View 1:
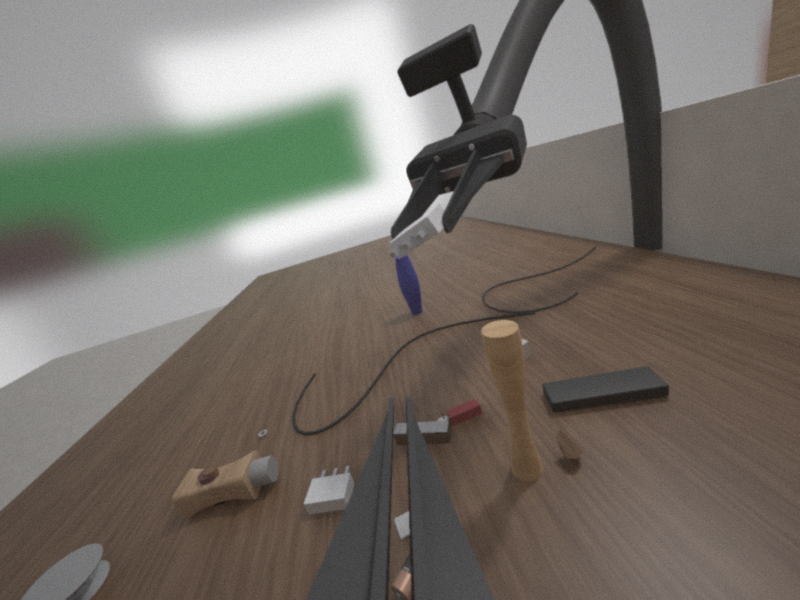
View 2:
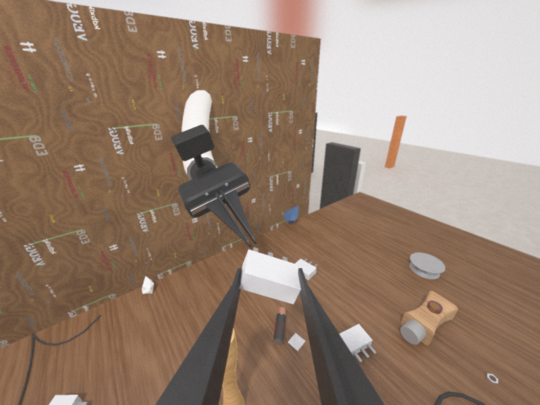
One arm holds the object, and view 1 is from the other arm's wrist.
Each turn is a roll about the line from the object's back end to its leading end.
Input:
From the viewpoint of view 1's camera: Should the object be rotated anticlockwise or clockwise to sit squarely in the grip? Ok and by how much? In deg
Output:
clockwise, 20°
